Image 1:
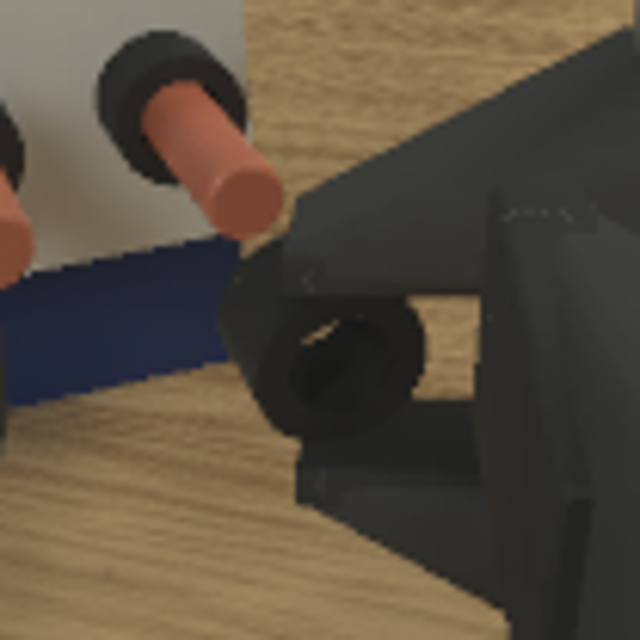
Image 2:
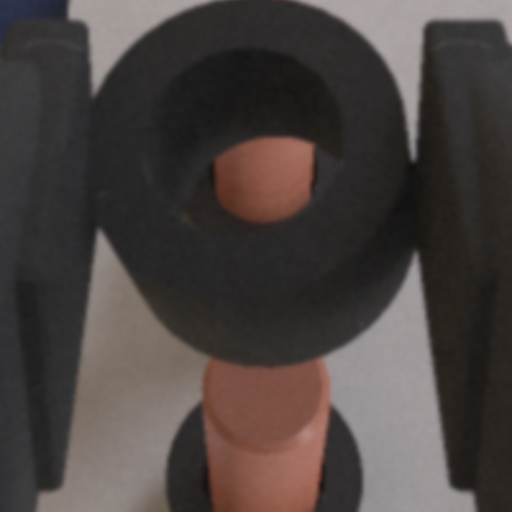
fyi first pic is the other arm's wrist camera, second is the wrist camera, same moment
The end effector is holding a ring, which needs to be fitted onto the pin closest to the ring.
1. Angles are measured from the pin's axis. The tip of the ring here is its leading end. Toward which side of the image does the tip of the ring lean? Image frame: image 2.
Right

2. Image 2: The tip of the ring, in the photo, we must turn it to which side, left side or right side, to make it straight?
left

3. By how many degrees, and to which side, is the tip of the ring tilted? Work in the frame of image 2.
8.1° to the right

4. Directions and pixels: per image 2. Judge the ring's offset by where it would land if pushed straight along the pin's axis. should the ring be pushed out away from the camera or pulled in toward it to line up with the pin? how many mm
pulled in toward the camera, 4 mm
